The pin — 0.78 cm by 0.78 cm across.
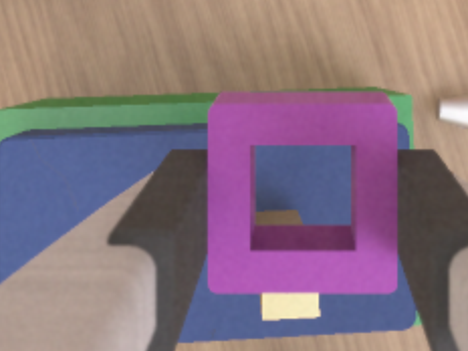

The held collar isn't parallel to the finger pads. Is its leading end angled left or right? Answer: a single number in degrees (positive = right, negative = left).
0

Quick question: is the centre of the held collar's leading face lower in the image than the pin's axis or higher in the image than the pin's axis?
higher

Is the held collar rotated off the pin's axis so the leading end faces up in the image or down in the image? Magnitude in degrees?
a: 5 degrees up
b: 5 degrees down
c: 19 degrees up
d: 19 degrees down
a

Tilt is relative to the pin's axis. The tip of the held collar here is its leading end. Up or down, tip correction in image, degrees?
Down 5°

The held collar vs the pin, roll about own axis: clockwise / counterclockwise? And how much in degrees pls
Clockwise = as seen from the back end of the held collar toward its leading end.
2 degrees clockwise

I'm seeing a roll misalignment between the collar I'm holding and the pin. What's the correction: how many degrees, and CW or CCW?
2° CCW

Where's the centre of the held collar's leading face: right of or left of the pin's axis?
right

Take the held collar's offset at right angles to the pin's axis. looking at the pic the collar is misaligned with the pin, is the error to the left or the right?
to the right

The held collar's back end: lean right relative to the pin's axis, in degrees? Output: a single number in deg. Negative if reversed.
-4

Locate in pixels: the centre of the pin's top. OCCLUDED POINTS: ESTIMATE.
(290, 289)

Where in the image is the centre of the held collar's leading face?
(302, 177)

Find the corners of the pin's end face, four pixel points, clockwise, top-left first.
(261, 261), (317, 258), (319, 316), (262, 320)

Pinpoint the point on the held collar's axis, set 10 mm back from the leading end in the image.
(302, 195)

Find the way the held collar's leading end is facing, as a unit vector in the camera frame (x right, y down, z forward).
[0.00, 0.00, 1.00]

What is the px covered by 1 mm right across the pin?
7.3

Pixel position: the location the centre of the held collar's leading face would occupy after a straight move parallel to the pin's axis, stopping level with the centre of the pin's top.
(300, 172)

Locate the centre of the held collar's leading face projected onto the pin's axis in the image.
(292, 297)

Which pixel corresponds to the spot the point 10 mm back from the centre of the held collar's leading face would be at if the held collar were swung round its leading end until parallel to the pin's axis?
(309, 188)
